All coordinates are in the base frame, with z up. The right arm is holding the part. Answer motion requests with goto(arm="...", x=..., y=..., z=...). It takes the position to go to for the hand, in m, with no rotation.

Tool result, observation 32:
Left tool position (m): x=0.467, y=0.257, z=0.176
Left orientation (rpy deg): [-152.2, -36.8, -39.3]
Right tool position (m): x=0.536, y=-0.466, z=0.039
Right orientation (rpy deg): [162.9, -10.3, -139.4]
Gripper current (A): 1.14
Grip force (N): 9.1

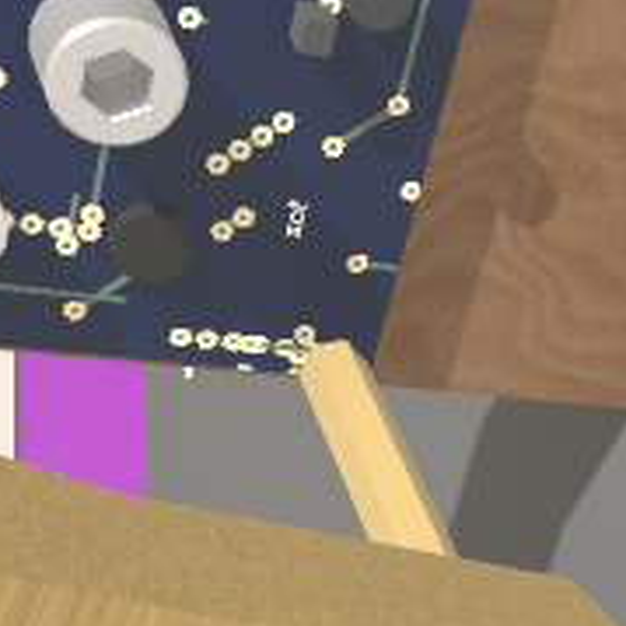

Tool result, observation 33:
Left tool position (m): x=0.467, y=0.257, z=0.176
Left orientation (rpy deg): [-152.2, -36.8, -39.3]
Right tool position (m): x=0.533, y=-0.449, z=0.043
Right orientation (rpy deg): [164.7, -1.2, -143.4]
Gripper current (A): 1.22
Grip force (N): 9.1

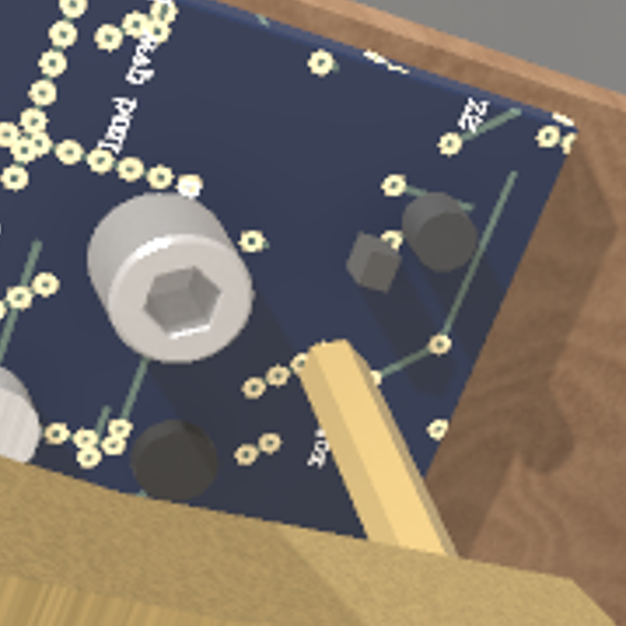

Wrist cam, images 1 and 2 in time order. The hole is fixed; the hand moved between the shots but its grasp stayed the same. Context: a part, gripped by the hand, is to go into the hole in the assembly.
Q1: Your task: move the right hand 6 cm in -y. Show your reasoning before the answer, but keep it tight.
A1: Now at x=0.533, y=-0.449, z=0.043
Move by x=0.000, y=-0.060, z=0.000
x: 0.533 + 0.000 = 0.533
y: -0.449 - 0.060 = -0.509
z: 0.043 + 0.000 = 0.043
Answer: goto(arm="right", x=0.533, y=-0.509, z=0.043)
